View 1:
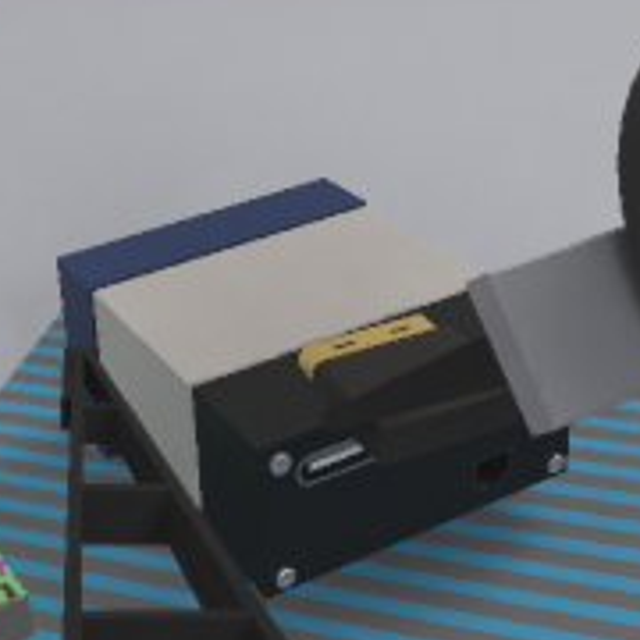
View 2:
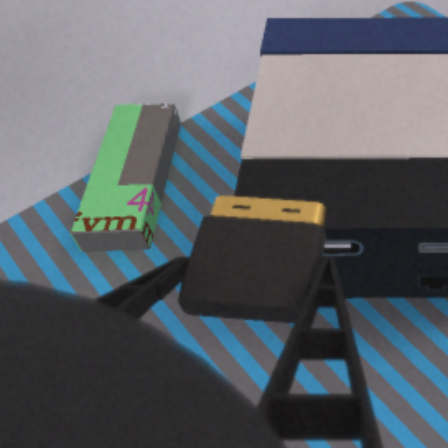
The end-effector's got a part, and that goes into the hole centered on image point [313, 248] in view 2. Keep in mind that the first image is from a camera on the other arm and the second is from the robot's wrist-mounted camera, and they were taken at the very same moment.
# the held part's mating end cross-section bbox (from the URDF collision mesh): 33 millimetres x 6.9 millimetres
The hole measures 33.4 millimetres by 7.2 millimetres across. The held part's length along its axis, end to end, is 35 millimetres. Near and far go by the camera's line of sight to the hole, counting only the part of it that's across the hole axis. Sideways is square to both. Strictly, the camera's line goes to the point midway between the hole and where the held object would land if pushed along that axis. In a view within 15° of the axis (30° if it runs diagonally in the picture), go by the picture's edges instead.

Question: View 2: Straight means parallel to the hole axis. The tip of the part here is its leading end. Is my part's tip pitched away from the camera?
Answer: No.

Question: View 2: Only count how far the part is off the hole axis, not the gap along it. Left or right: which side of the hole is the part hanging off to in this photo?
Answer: left

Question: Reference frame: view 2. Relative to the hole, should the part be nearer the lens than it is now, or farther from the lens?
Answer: Farther

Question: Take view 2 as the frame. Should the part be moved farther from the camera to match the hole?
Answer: Yes

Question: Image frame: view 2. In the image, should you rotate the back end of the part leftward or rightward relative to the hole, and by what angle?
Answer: Rightward, 5°
